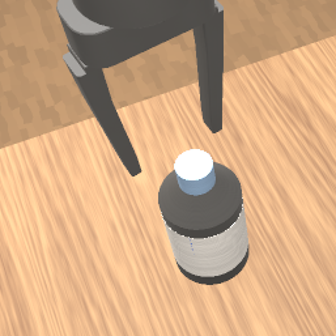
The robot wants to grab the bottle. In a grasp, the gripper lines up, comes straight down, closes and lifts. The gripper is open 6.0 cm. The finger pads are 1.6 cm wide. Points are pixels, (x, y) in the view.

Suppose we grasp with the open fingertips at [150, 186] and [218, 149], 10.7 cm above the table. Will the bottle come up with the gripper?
No.
